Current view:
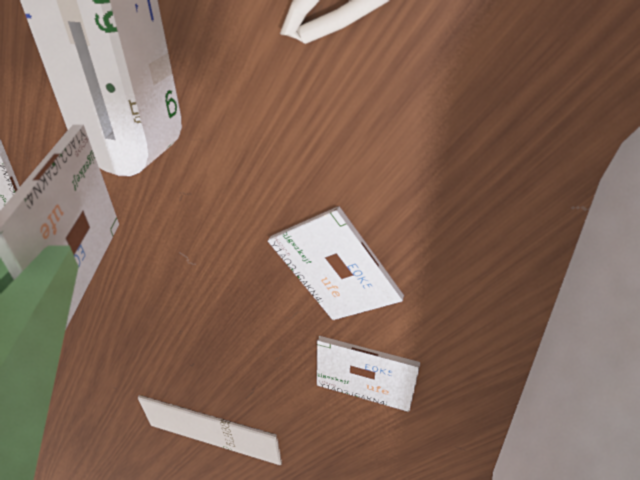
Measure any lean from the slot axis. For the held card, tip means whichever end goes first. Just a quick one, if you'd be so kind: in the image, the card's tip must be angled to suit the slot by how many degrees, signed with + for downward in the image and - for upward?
+10°

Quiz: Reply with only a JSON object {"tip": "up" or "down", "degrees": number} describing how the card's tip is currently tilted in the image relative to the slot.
{"tip": "up", "degrees": 10}

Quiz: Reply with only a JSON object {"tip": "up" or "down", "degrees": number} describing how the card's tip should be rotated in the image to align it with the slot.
{"tip": "down", "degrees": 10}

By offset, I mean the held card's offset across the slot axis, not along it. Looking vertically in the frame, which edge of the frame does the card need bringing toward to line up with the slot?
The top edge

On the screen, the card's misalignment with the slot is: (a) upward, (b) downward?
(b) downward

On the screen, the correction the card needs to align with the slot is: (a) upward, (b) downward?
(a) upward

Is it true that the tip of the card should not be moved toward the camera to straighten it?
No

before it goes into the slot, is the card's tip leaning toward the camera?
no
